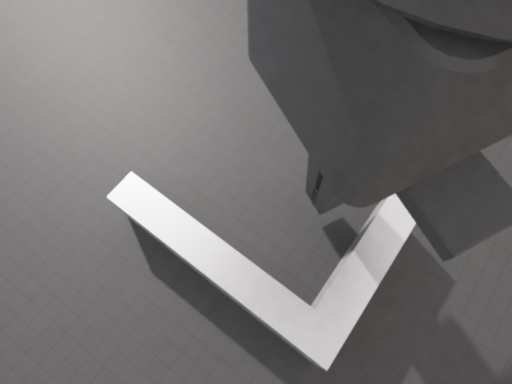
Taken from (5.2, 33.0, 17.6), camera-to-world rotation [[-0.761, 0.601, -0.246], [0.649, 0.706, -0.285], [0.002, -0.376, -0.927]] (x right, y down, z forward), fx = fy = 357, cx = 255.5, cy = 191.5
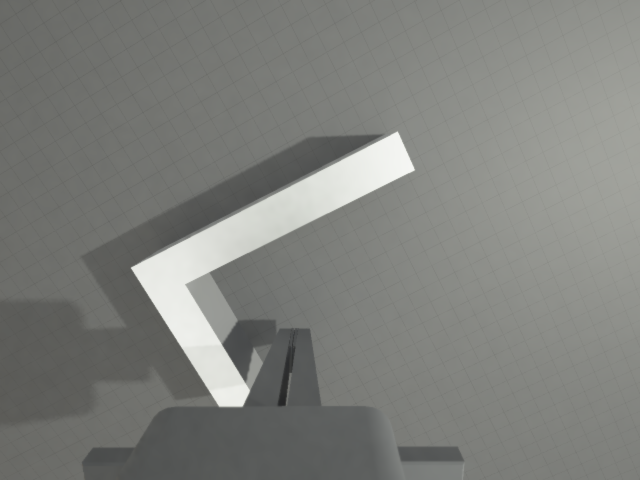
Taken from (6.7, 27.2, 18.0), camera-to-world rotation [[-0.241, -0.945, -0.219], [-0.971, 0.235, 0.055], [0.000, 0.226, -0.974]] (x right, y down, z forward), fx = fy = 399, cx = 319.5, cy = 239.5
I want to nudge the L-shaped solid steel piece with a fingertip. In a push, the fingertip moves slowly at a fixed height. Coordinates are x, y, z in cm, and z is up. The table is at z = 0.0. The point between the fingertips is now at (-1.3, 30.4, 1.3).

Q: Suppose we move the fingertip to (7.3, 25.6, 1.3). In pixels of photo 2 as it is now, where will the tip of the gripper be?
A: (357, 120)

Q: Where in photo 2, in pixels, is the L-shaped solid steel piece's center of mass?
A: (252, 263)

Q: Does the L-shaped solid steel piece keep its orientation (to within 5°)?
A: No

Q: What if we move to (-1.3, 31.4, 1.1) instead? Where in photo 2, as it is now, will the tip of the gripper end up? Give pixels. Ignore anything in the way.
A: (274, 341)

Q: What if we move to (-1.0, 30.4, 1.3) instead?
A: (293, 334)

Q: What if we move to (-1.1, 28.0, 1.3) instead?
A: (345, 323)

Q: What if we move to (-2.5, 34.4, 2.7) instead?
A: (211, 399)
